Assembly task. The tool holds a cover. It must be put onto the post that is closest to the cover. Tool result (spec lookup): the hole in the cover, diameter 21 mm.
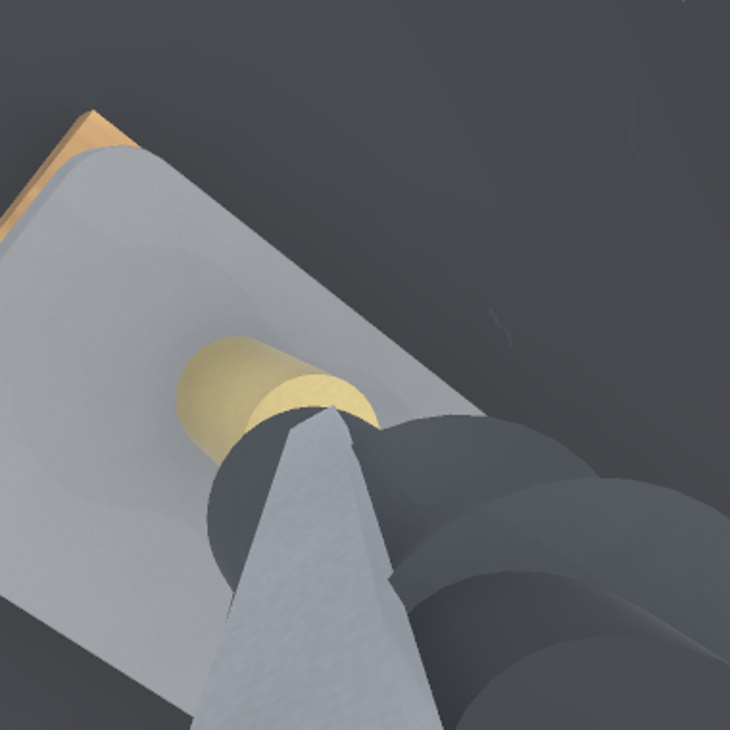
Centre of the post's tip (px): [312, 448]
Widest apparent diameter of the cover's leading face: 214 px
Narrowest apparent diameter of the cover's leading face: 196 px
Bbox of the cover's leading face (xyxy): [206, 406, 407, 616]
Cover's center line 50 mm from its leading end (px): [477, 675]
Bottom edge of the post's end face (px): [312, 522]
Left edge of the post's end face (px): [241, 454]
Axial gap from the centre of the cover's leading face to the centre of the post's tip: 14.5 mm
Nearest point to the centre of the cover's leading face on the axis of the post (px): [352, 474]
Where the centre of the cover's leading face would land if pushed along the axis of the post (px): [272, 480]
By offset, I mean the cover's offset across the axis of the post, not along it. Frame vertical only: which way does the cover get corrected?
Toward the top
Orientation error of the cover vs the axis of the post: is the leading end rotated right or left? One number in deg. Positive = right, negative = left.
4
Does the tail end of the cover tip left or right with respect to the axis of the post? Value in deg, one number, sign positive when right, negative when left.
-4
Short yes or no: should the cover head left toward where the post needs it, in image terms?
No
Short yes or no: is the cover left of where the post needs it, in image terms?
Yes
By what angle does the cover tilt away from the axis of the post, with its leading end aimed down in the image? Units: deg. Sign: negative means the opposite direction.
1
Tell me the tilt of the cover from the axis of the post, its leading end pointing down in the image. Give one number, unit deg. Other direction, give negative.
1
